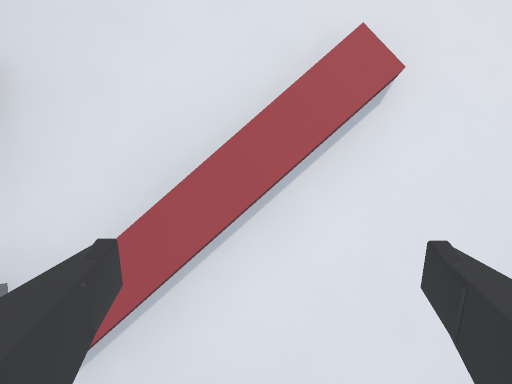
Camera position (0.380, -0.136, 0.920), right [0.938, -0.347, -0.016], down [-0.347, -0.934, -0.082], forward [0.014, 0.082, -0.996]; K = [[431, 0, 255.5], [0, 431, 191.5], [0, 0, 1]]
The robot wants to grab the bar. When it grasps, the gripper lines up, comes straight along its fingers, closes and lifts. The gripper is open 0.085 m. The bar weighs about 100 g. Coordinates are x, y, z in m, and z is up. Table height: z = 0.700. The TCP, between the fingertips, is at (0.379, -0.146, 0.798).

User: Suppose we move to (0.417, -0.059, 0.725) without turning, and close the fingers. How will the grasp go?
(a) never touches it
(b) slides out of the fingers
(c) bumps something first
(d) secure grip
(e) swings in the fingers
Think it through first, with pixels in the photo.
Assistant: Open fingertips: (187, 44) and (369, 43)
Their height above the table: 0.025 m
Way in: clear.
Between the pads: nothing. They close 0.007 m short of it.
Answer: a

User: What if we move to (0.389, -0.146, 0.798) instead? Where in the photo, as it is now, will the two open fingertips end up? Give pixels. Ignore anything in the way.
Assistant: (153, 250) and (455, 252)

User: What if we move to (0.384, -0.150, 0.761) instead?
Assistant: (170, 257) and (403, 259)

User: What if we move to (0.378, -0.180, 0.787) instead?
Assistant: (166, 364) and (450, 367)

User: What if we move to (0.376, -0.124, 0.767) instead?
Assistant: (121, 199) and (360, 200)

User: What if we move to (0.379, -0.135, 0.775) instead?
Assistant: (132, 225) and (385, 227)

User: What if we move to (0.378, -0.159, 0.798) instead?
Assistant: (131, 305) and (437, 308)
